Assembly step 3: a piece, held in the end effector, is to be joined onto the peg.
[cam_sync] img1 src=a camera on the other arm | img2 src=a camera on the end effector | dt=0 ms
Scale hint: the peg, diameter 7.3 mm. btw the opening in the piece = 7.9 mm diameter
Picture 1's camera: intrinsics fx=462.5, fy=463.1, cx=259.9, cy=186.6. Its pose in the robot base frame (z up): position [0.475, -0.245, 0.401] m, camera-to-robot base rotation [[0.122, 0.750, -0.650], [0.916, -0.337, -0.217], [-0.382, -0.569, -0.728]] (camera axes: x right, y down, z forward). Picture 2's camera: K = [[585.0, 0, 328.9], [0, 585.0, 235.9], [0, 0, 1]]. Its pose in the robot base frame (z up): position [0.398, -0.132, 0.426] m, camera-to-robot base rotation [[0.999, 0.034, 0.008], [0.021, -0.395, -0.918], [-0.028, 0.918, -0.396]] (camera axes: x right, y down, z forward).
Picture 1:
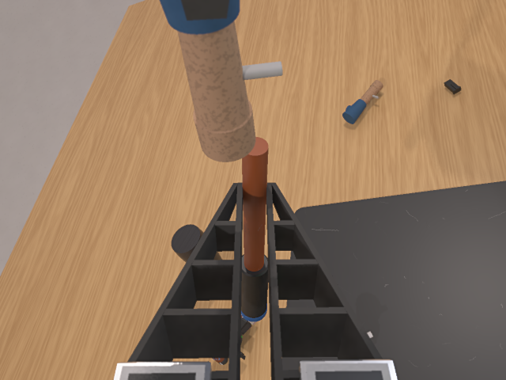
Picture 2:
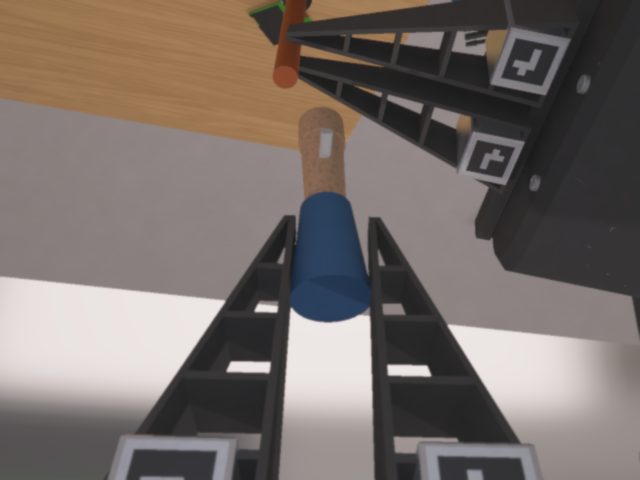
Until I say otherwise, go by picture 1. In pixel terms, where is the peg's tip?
(255, 146)
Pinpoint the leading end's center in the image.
(228, 141)
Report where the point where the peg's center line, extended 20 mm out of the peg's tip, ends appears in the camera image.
(255, 84)
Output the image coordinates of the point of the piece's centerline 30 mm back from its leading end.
(206, 29)
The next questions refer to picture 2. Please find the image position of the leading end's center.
(320, 124)
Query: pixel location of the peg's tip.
(285, 77)
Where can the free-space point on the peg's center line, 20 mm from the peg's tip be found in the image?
(279, 113)
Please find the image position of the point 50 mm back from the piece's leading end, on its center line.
(328, 262)
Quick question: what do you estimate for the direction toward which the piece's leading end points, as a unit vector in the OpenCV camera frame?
[-0.05, -0.75, 0.66]
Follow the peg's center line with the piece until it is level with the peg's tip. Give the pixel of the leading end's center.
(322, 101)
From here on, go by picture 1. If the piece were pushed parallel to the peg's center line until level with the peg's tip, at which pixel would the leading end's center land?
(230, 178)
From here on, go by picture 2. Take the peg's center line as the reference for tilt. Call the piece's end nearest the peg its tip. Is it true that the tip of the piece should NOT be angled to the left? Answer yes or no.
yes
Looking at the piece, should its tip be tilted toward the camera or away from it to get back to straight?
away
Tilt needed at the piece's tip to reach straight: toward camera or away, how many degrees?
Away, 5°
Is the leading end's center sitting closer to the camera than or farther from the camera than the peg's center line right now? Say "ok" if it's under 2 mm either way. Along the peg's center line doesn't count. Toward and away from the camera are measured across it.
farther
